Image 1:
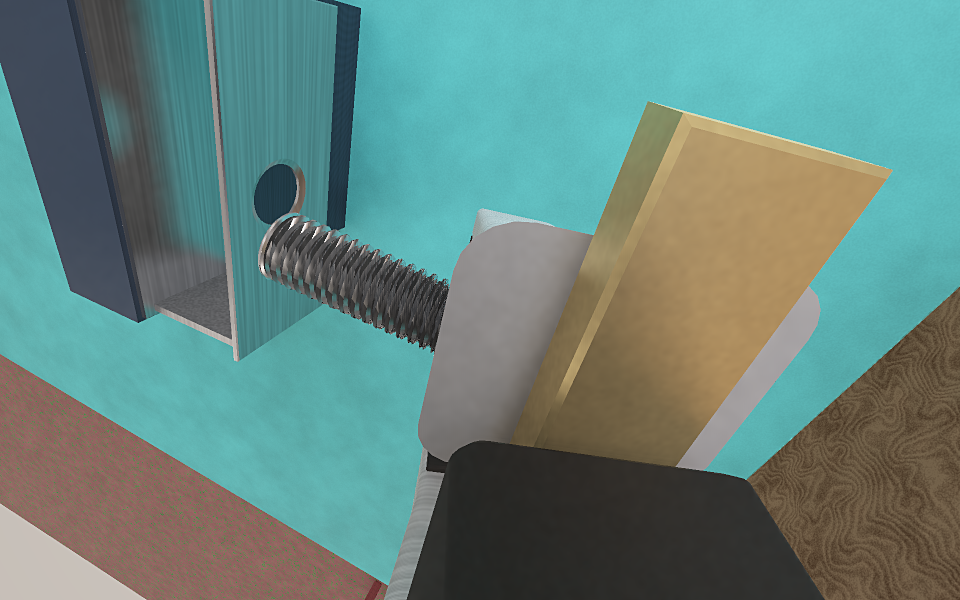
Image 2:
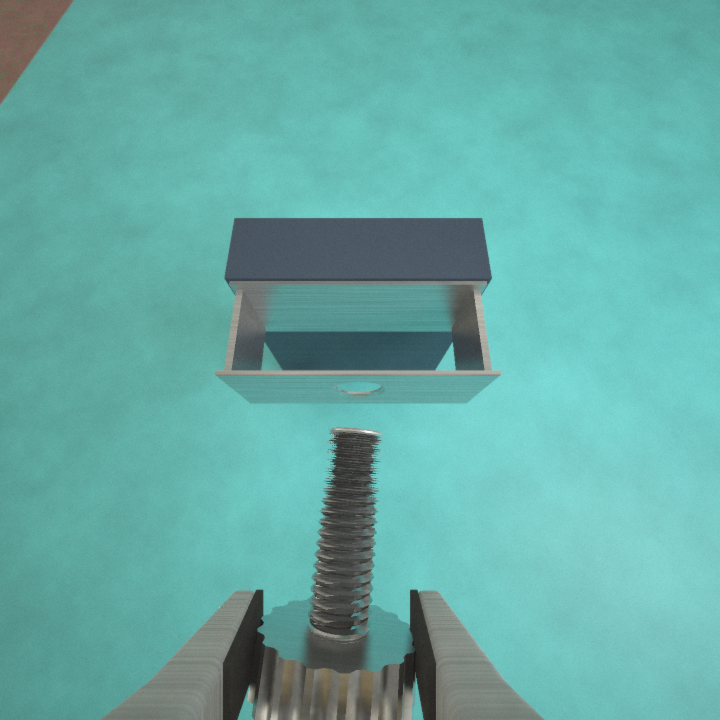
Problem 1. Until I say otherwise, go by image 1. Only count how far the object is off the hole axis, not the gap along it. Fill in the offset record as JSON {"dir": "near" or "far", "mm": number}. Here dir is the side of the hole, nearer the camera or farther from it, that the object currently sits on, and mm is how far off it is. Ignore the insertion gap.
{"dir": "near", "mm": 21.5}

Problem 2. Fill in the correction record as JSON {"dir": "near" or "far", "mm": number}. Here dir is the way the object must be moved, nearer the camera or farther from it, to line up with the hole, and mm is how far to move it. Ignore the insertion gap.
{"dir": "far", "mm": 21.5}

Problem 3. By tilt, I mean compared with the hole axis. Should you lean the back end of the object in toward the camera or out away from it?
toward

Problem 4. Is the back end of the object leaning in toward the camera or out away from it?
away

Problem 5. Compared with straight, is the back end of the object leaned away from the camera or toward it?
Away from the camera

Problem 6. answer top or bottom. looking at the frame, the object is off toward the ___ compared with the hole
bottom

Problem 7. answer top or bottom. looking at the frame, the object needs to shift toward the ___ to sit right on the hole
top

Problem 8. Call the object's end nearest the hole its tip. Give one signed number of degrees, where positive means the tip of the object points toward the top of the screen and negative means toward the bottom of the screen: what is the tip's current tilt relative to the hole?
2.5

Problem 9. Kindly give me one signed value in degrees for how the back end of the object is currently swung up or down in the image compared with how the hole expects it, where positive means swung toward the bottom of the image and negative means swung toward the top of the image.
+2.5°
